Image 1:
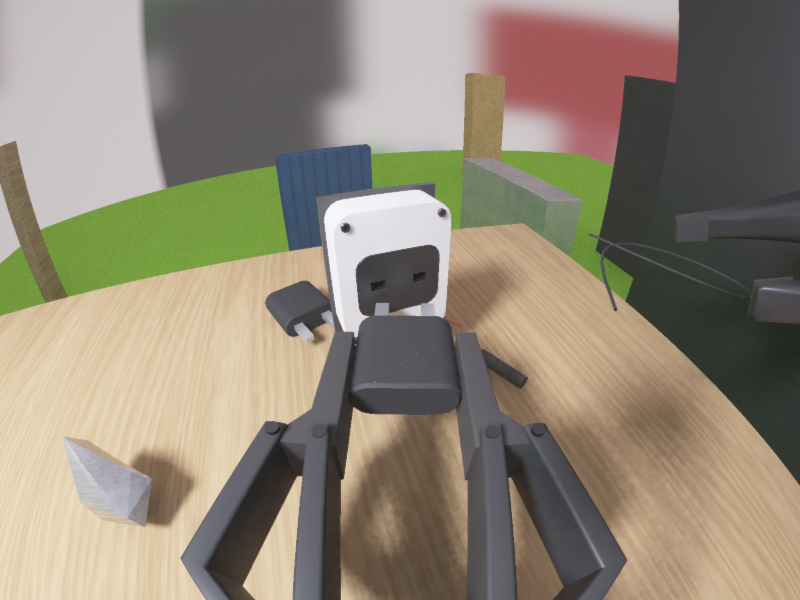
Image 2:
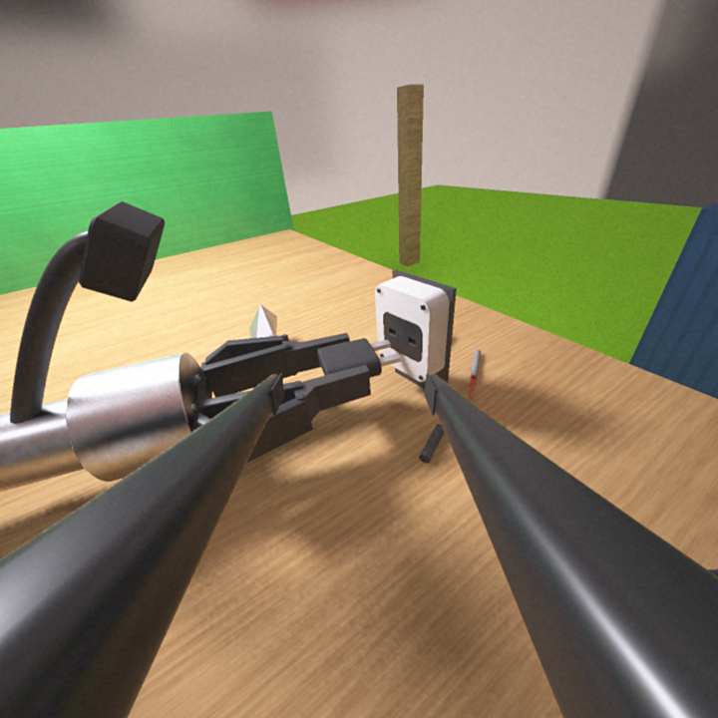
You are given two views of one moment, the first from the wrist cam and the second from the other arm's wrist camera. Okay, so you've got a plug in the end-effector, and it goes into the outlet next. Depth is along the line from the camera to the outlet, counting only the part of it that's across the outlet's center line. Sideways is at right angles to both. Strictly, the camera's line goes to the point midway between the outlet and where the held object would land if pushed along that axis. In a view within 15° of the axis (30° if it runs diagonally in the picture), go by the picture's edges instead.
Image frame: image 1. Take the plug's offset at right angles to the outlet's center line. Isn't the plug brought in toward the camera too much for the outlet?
No
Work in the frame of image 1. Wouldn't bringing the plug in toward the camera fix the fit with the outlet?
Yes
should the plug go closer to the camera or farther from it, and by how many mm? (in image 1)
closer to the camera, 7.7 mm
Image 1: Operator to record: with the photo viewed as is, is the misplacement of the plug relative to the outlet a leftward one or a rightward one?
Leftward
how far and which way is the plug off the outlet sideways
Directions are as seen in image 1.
5.0 mm left
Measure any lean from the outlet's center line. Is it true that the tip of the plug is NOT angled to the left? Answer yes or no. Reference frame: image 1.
yes
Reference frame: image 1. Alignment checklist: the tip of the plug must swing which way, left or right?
left
